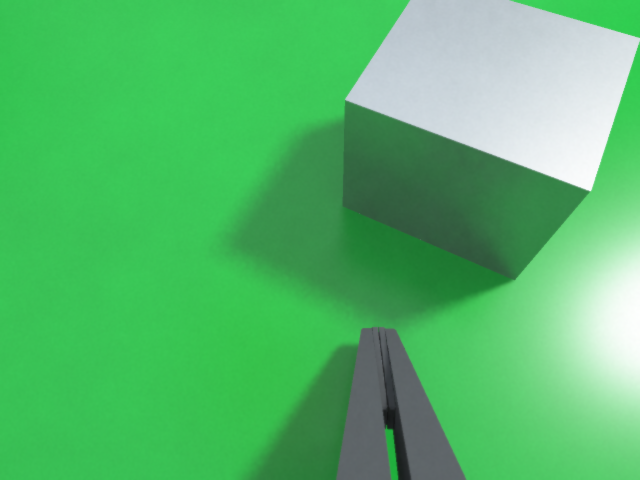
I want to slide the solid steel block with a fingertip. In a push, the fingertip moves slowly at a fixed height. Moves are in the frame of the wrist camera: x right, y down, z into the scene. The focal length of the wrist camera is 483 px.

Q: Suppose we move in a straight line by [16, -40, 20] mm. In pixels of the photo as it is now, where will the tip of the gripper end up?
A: [426, 182]

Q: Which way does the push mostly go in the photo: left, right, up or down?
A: up

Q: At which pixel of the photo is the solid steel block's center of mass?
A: [471, 133]

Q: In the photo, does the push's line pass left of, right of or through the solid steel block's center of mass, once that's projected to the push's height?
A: Left of it

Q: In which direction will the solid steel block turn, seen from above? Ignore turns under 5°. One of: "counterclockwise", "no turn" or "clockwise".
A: clockwise
